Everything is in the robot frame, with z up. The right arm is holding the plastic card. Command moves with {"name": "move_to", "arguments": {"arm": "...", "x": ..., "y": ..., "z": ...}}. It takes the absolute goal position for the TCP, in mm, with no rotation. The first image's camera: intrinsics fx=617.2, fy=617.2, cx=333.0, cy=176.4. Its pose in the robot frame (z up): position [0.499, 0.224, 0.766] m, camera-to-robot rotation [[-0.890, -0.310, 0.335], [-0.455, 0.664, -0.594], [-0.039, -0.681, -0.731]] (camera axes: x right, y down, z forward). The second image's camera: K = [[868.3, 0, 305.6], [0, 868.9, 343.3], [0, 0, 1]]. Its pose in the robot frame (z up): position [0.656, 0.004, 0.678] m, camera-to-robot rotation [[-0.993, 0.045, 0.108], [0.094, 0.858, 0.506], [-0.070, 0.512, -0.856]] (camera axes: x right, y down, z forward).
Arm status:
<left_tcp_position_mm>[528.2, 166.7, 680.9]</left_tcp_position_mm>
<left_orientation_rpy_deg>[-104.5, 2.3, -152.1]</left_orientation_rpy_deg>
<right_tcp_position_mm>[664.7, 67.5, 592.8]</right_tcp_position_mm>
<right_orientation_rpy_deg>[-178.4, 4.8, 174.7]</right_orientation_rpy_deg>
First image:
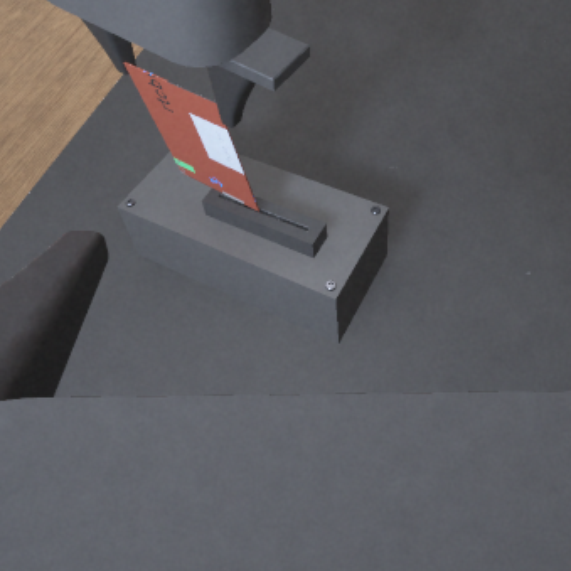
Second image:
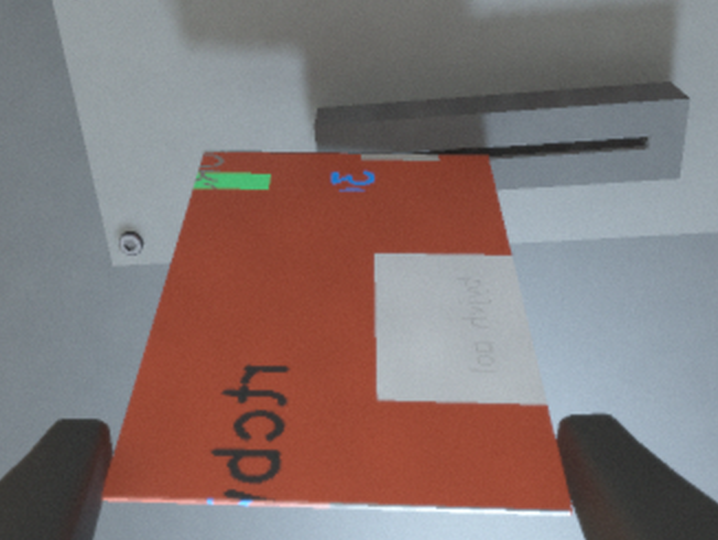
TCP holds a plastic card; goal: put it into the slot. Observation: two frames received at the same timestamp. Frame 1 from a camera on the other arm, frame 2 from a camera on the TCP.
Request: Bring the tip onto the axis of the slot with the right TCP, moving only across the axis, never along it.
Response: {"name": "move_to", "arguments": {"arm": "right", "x": 636.1, "y": 69.4, "z": 592.8}}
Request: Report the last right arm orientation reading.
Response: [-178.4, 4.8, 174.7]
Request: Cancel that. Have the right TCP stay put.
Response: {"name": "move_to", "arguments": {"arm": "right", "x": 664.7, "y": 67.5, "z": 592.8}}
